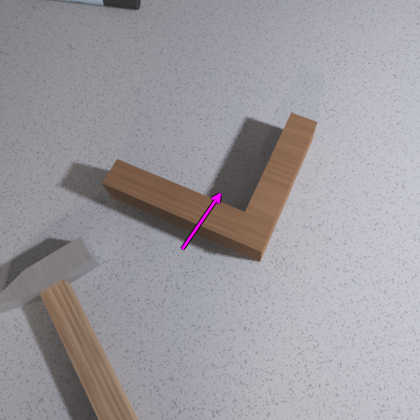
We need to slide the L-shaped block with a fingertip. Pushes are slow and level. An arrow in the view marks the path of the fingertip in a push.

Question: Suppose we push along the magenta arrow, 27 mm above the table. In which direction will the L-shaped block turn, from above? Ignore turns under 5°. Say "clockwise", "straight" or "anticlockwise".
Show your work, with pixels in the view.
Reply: The push goes from [182, 248] to [219, 194].
In the view, it goes mostly up.
The center of mass is at [227, 194]. Projected to the push's height, it's at [227, 189].
The push's line passes through the center of mass.
Pushing up, through the center of mass, slides it with almost no turn.
Answer: straight
